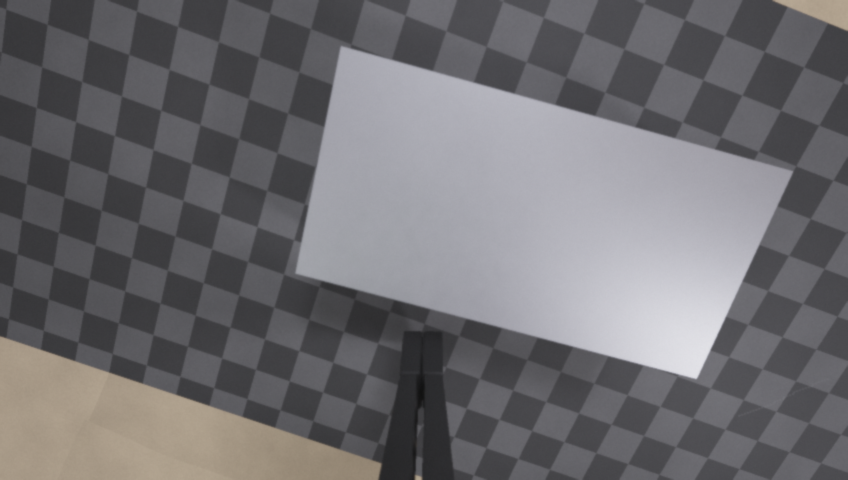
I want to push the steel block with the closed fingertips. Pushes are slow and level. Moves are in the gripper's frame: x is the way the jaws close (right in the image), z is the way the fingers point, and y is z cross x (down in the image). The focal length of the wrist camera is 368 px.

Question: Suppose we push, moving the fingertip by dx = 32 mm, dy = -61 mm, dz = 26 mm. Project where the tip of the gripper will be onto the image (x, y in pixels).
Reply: (527, 152)

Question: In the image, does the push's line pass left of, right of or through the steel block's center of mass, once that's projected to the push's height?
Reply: Left of it

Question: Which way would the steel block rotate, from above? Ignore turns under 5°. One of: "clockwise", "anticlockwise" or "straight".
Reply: clockwise
